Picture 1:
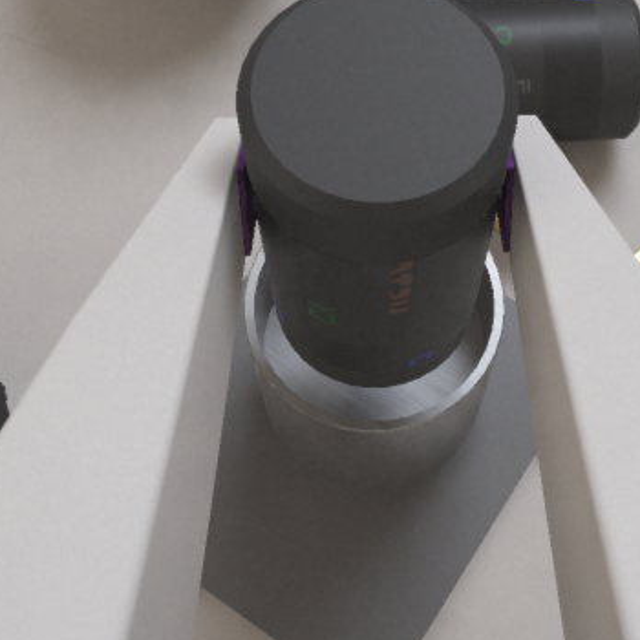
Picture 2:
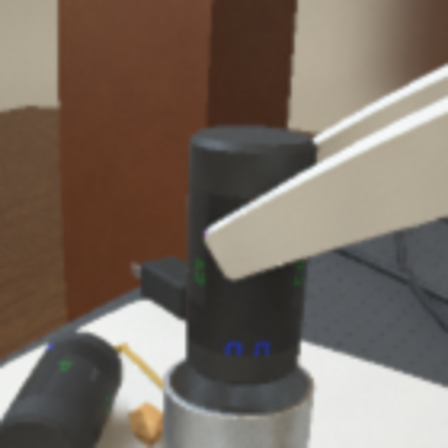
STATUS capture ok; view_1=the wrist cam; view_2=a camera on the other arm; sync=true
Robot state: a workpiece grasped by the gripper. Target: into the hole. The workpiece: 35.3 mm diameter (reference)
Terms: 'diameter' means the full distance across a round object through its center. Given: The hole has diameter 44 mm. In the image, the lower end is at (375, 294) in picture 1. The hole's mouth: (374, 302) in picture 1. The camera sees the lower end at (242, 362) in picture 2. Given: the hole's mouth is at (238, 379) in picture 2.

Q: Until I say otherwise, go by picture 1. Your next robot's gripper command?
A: It's lined up and straight, so push it straight in.
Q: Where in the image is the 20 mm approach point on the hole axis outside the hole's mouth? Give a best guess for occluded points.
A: (375, 260)
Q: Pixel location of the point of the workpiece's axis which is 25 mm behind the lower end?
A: (376, 238)
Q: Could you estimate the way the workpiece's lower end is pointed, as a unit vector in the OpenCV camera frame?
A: [-0.04, 0.44, 0.90]
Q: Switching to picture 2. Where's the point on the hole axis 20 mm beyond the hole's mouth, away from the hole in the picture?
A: (241, 321)
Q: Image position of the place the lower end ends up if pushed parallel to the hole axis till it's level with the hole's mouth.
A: (241, 379)
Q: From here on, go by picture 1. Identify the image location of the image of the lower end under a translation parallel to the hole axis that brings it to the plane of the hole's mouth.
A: (374, 306)
